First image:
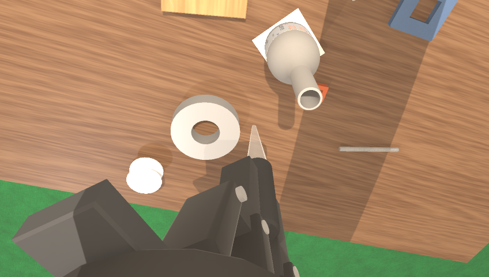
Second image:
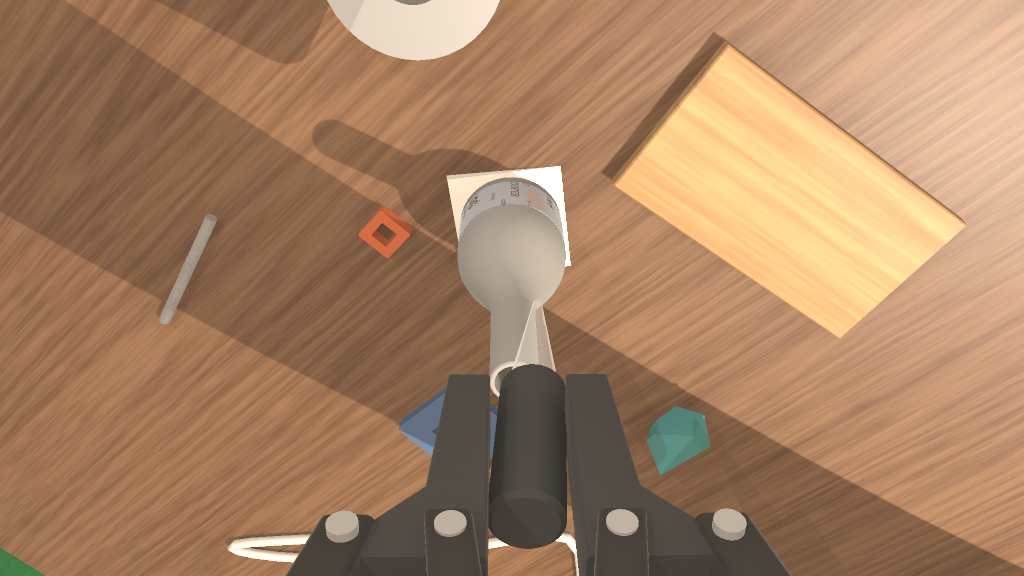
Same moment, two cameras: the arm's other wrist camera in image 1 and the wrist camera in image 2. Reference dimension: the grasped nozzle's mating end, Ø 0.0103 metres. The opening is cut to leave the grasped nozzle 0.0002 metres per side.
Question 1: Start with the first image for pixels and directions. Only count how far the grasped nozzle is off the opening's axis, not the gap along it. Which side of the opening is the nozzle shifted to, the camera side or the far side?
The far side, 2 mm.

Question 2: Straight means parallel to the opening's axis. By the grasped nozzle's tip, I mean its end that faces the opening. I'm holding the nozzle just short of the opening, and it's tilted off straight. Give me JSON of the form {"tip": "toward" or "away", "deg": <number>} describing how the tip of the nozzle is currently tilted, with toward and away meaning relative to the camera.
{"tip": "toward", "deg": 4}
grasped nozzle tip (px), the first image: [254, 126]
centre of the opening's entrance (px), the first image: [310, 99]
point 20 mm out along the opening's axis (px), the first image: [317, 116]
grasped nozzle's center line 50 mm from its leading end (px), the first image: [259, 192]
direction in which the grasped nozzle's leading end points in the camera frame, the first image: [-0.02, -0.56, 0.83]
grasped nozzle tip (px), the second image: [537, 303]
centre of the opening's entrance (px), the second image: [514, 382]
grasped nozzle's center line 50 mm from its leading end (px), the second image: [530, 440]
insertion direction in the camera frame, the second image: [-0.01, -0.51, 0.86]
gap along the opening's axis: 11 mm
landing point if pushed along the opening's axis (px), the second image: [535, 279]
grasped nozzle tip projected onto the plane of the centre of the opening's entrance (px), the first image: [253, 116]

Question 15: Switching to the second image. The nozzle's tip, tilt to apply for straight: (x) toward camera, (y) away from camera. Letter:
x

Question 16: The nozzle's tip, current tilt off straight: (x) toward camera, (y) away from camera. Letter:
y

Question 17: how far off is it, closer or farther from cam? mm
closer, 31 mm

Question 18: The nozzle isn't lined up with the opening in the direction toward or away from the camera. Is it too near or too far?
Too near
